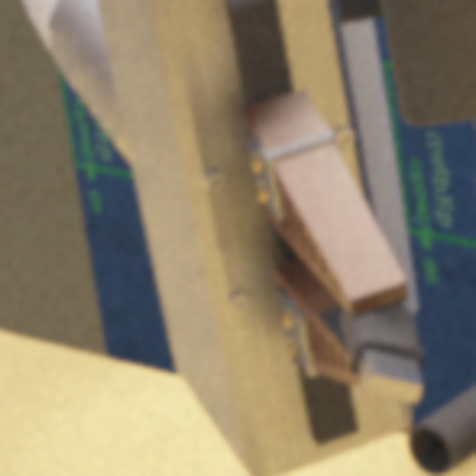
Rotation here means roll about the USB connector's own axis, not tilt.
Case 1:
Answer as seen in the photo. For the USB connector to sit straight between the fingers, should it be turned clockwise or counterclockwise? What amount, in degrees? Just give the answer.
Counterclockwise, 28°
